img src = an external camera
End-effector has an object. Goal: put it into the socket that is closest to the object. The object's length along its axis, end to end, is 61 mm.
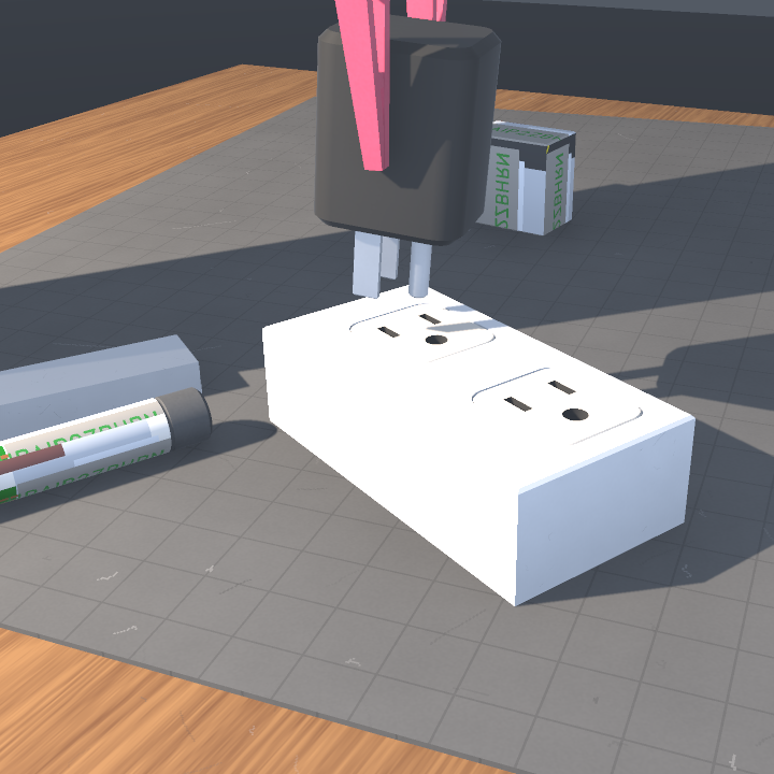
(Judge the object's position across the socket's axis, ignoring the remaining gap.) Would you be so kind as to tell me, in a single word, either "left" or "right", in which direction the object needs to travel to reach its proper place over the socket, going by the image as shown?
right

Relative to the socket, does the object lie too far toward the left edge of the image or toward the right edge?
It lies too far toward the left edge.

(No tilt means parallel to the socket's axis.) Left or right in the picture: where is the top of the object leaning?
Right

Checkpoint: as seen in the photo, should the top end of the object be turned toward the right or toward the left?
left

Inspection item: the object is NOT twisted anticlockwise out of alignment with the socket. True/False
False

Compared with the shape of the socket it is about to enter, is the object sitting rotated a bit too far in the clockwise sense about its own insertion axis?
No

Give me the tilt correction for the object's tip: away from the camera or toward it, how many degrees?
Toward the camera, 2°

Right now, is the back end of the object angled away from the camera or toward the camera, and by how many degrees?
Toward the camera, 2 degrees

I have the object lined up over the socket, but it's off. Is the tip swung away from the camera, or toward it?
Away from the camera.
